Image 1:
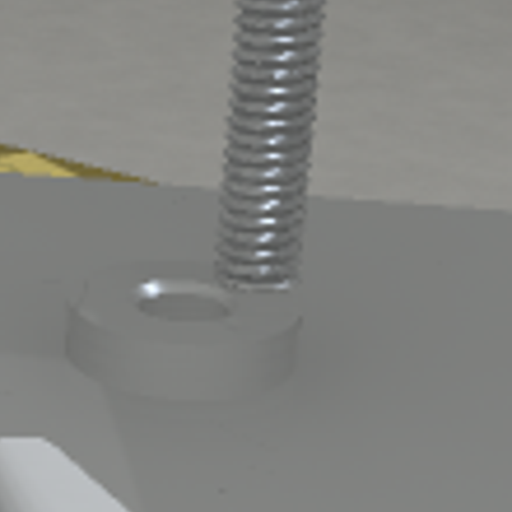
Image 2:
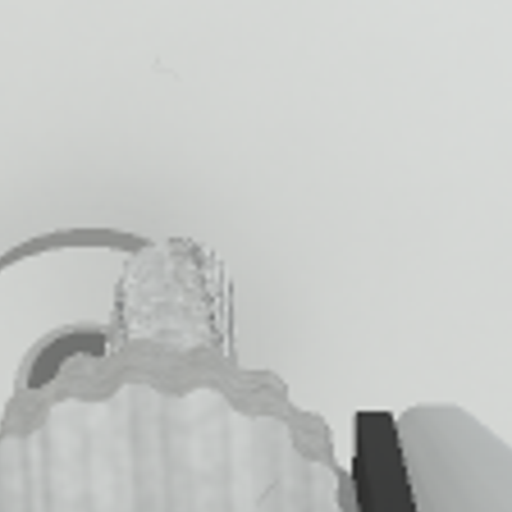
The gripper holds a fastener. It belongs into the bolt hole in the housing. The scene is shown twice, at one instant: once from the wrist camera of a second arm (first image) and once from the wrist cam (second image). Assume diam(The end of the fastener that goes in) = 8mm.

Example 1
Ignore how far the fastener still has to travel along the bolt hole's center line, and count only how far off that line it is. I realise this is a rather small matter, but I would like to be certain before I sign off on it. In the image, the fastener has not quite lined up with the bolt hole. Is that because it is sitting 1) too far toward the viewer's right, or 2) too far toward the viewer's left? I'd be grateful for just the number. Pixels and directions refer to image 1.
1

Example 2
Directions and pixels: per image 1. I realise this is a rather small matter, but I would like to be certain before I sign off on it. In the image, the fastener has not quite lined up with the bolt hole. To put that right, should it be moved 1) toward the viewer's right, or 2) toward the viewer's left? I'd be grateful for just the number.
2

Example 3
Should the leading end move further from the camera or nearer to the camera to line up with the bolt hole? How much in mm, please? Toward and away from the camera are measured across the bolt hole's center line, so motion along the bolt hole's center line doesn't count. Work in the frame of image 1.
nearer, 6.7 mm

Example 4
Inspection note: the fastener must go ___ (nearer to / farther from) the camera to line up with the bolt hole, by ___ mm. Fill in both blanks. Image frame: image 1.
Nearer to, 6.7 mm
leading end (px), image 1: (256, 278)
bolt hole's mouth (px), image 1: (183, 300)
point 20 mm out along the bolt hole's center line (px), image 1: (200, 84)
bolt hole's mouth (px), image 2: (87, 393)
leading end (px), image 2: (174, 293)
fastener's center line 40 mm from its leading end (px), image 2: (161, 492)
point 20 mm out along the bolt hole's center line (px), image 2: (68, 491)
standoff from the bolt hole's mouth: 0.1 mm
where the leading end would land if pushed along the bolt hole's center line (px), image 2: (174, 292)
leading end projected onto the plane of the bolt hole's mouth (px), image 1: (256, 279)
